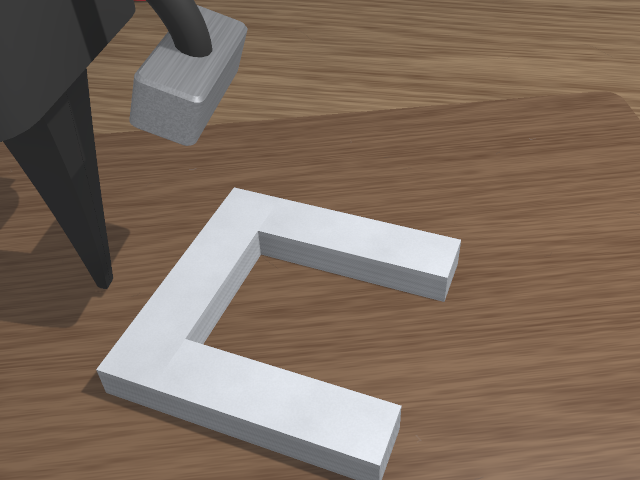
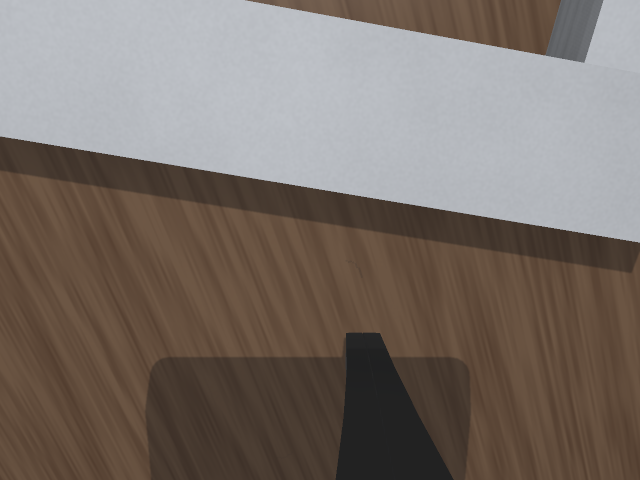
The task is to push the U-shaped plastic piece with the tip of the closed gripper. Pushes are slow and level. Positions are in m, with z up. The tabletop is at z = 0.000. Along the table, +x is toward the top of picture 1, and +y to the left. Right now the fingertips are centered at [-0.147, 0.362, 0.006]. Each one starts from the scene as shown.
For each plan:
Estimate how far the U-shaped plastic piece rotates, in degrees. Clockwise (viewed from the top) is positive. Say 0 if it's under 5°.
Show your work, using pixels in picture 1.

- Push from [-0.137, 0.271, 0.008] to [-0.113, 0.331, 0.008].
Center of mass: [272, 305]
Path: [282, 263] to [175, 235]
Looking along the push, its line passes 0.029 m right of the center of mass.
Pushing on the right turns it counterclockwise.
Answer: -19

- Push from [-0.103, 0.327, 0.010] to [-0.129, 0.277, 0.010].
Center of mass: [272, 305]
Path: [184, 221] to [271, 251]
Looking along the push, its line passes 0.032 m left of the center of mass.
Pushing on the left turns it clockwise.
Answer: 14

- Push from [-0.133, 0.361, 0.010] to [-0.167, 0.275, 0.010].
Center of mass: [272, 305]
Path: [112, 260] to [272, 305]
Looking along the push, its line passes 0.001 m right of the center of mass.
That leaves almost no lever to turn it.
Answer: 0

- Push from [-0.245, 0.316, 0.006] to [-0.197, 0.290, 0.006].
Center of mass: [272, 305]
Path: [164, 456] to [237, 360]
Looking along the push, its line passes 0.001 m right of the center of mass.
That leaves almost no lever to turn it.
Answer: 0

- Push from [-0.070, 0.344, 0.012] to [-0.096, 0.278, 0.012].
Center of mass: [272, 305]
Path: [163, 181] to [272, 207]
Looking along the push, its line passes 0.064 m left of the center of mass.
Pushing on the left turns it clockwise.
Answer: 12
